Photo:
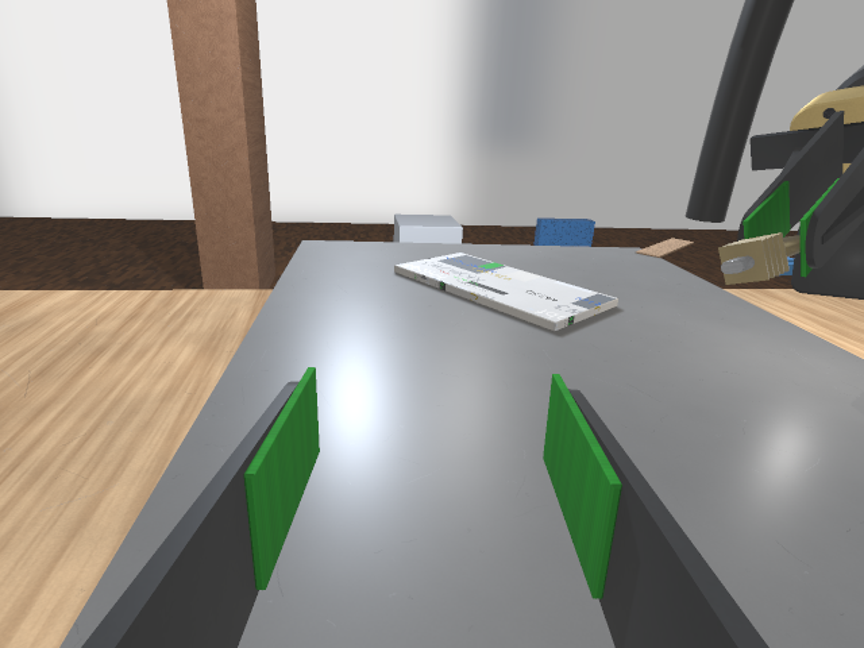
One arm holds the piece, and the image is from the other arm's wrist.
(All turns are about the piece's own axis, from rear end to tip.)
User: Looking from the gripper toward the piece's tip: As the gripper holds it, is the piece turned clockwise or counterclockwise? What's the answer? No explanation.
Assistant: Clockwise
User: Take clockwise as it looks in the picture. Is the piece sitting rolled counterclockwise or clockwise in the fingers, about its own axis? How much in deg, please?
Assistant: Counterclockwise, 13°
